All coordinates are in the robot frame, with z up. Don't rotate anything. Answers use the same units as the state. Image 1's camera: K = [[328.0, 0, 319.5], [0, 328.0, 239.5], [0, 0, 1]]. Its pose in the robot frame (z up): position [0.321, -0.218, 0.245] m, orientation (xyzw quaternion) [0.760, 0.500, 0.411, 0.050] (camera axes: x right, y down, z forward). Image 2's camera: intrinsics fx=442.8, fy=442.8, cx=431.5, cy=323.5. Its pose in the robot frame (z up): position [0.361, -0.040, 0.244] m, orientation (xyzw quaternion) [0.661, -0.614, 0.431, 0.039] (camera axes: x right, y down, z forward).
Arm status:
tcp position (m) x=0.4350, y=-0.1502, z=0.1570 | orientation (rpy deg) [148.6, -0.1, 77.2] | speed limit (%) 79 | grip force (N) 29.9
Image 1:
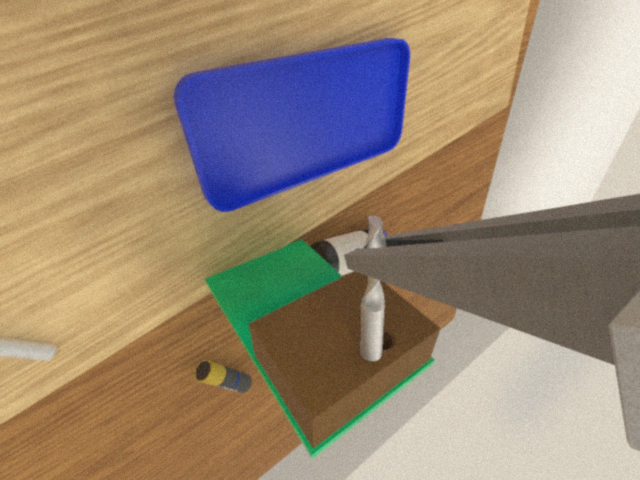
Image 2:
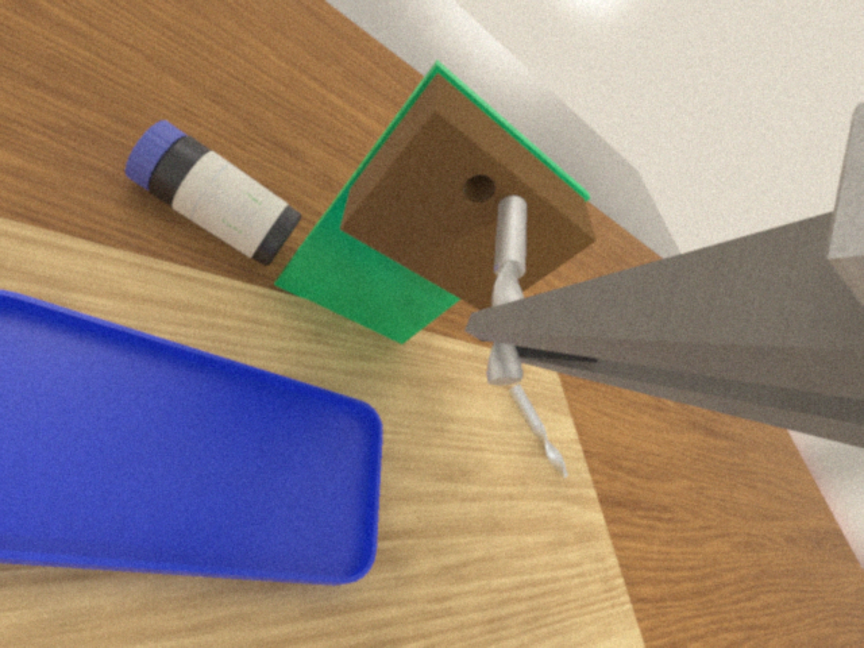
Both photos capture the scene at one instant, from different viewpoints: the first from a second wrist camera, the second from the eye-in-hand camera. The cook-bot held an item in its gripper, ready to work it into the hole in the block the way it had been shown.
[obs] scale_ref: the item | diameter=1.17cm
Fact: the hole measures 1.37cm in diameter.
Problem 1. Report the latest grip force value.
29.9 N
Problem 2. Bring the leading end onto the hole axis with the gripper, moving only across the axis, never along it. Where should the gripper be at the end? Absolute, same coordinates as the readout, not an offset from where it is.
x=0.4379, y=-0.1363, z=0.1518
